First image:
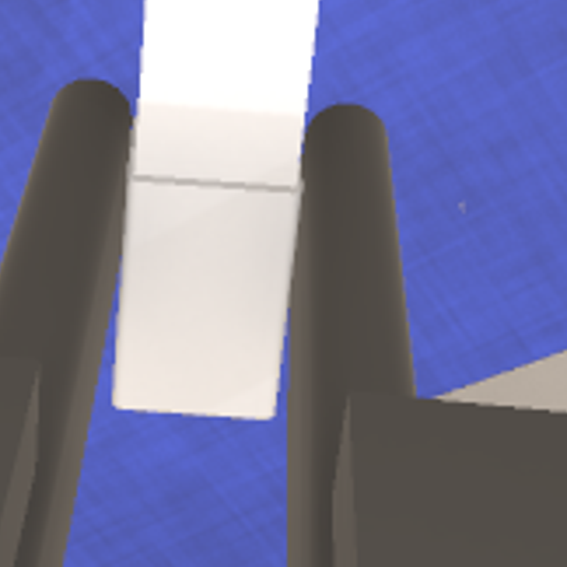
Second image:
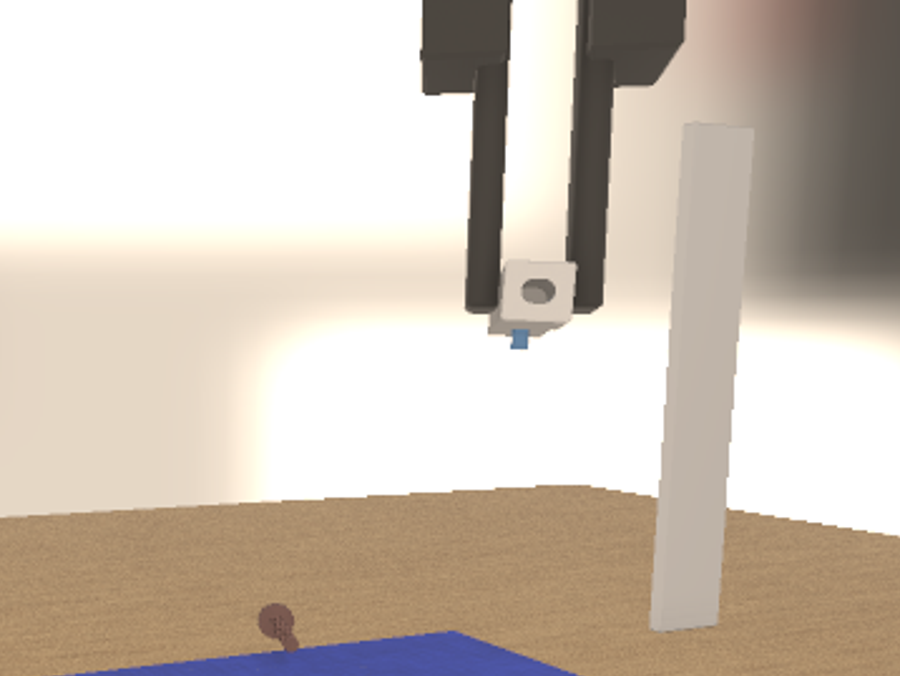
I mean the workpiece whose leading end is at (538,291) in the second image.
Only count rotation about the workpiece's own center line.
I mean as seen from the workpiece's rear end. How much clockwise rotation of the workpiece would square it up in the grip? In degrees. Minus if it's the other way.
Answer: 2
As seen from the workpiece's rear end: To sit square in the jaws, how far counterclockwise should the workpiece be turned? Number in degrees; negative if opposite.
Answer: -2
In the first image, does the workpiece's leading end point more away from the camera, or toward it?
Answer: away
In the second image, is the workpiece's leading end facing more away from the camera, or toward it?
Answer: toward
